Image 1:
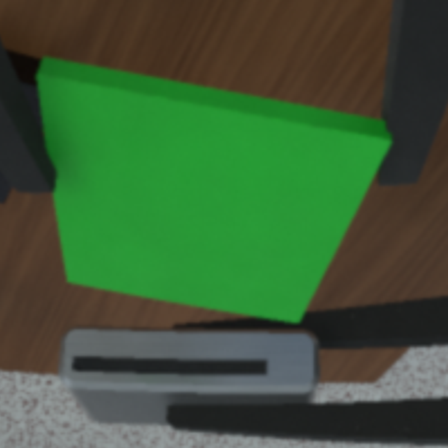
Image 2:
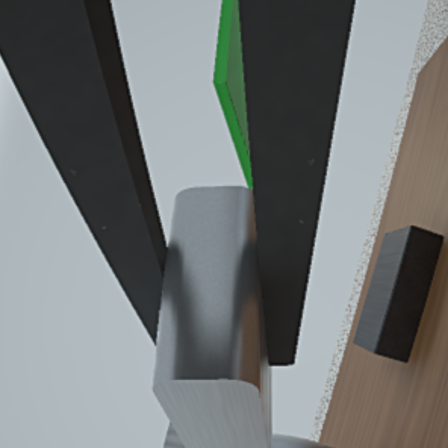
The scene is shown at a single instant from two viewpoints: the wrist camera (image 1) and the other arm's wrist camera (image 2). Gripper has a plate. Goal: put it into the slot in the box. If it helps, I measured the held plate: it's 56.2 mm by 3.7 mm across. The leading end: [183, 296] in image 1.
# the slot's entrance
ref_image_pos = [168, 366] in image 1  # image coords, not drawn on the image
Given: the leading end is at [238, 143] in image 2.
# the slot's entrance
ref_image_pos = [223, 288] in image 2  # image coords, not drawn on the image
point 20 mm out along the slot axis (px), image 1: [162, 345]
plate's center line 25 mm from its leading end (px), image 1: [190, 255]
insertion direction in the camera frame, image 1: [-0.09, 0.55, 0.83]
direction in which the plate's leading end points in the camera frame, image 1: [-0.21, 0.54, 0.81]
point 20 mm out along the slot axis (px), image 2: [227, 232]
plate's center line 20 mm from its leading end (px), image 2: [241, 98]
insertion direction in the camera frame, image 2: [0.02, 0.87, -0.49]
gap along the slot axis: 50 mm
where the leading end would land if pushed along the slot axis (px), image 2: [231, 272]
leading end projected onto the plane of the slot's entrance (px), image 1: [196, 357]
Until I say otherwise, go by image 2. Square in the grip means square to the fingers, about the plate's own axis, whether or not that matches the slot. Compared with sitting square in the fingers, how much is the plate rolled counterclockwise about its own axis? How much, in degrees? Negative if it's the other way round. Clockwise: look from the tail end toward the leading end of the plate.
-7
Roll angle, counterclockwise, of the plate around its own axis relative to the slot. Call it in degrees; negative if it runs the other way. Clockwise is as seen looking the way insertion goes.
-7
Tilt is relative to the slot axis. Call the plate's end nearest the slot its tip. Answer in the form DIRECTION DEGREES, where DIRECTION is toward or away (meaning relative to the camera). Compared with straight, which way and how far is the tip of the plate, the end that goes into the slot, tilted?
away 7
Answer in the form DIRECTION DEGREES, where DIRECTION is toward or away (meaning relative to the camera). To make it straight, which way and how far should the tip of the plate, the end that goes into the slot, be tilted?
toward 7
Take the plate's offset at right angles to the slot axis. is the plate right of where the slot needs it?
yes
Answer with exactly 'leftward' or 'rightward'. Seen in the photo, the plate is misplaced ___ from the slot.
rightward
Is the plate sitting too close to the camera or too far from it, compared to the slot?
Too close
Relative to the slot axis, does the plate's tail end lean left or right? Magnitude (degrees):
1° left
